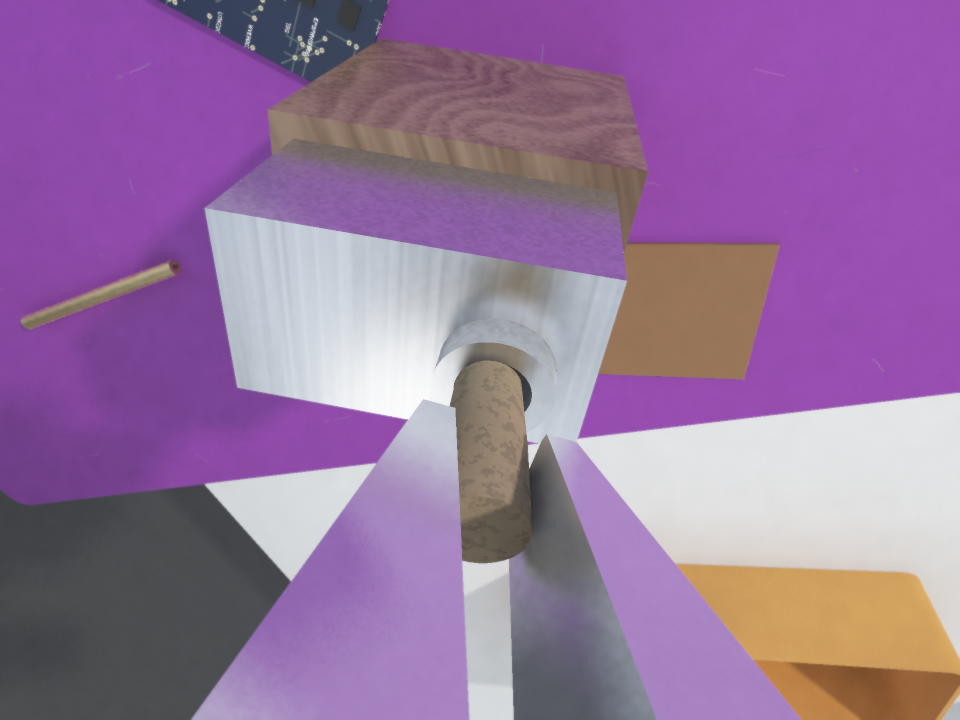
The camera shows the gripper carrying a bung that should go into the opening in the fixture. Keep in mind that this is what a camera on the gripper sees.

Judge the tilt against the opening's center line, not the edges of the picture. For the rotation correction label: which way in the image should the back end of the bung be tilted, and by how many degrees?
Left, 4.8°

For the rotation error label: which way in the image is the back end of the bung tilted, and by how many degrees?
Right, 4.8°

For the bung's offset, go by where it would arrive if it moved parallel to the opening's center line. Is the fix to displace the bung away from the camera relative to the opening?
Yes

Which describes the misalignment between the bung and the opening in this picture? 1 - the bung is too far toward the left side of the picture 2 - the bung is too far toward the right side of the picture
1

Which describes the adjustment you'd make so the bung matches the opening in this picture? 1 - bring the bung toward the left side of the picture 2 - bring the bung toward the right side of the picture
2

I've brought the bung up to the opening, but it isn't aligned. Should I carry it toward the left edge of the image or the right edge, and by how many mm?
The right edge, 0.9 mm
